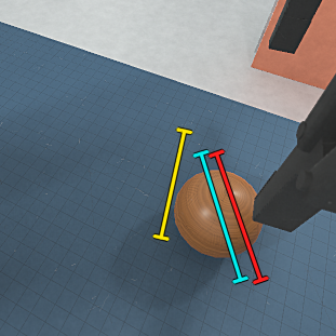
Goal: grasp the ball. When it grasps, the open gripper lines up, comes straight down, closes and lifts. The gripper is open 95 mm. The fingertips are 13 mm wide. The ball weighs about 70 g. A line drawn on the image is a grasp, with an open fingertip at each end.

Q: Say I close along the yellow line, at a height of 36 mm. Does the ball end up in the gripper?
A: No.
